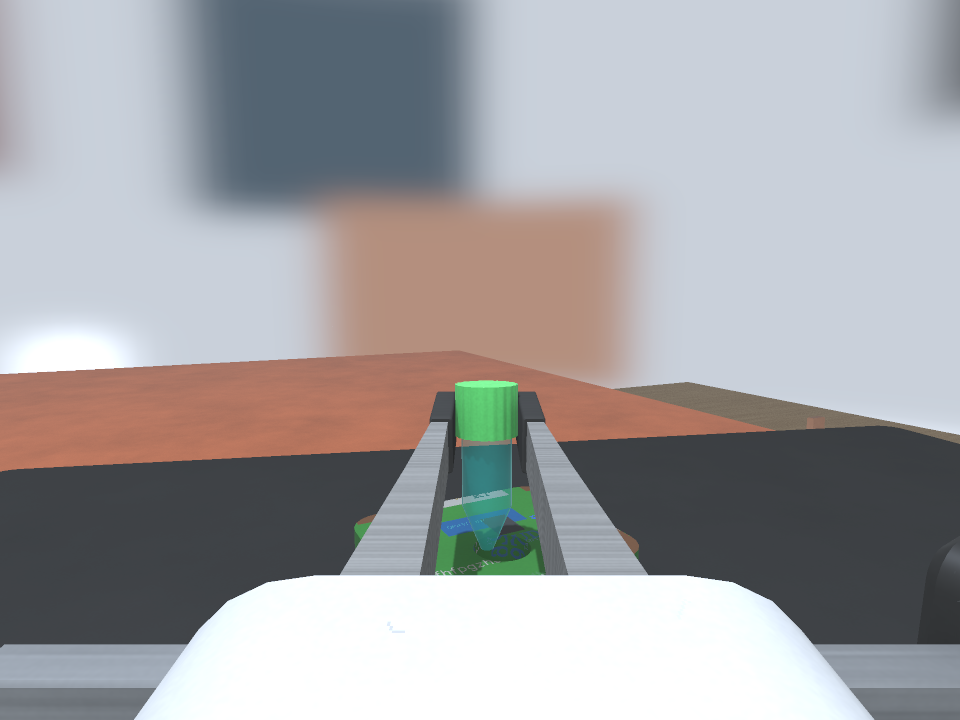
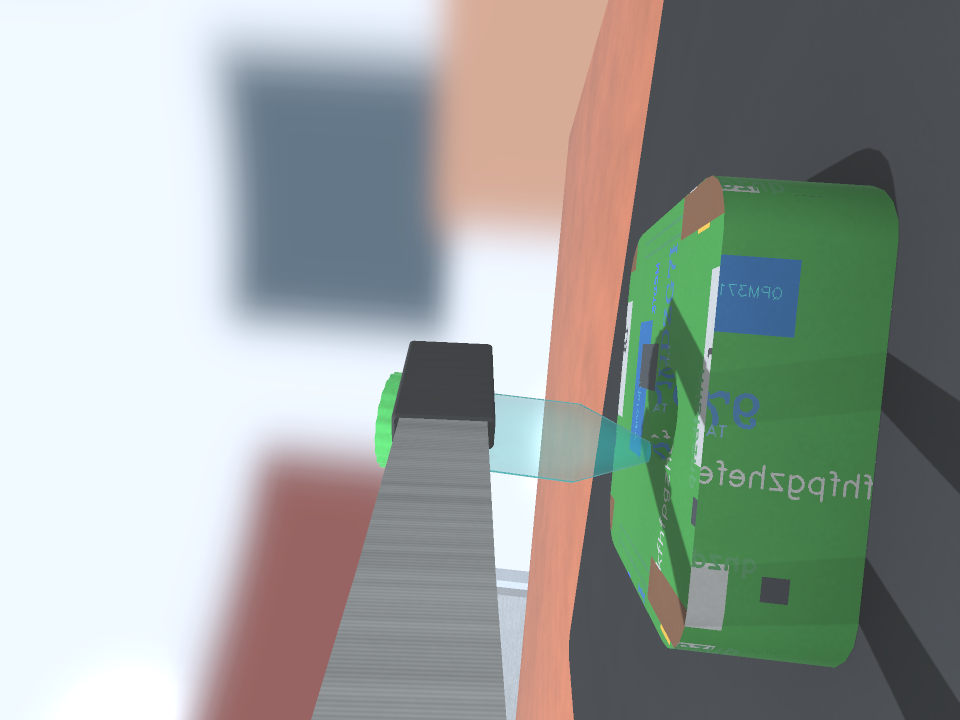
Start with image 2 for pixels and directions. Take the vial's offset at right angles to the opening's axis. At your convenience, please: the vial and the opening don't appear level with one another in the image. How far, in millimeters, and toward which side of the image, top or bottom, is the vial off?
Toward the bottom, 7.4 mm
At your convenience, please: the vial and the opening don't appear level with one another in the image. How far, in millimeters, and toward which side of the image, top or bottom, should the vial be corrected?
Toward the top, 7.4 mm
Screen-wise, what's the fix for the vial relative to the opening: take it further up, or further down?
Take it further up on the screen.
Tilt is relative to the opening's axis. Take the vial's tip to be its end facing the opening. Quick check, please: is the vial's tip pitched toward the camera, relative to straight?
Yes
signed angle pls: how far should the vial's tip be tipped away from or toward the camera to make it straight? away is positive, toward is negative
+2°
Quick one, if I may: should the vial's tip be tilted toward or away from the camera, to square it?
Away
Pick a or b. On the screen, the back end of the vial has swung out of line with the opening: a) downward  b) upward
b
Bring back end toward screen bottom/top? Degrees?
Toward screen bottom, 2°
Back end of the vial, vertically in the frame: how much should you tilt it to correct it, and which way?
2°, down
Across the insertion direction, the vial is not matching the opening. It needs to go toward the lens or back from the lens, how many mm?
Back from the lens, 2.4 mm.
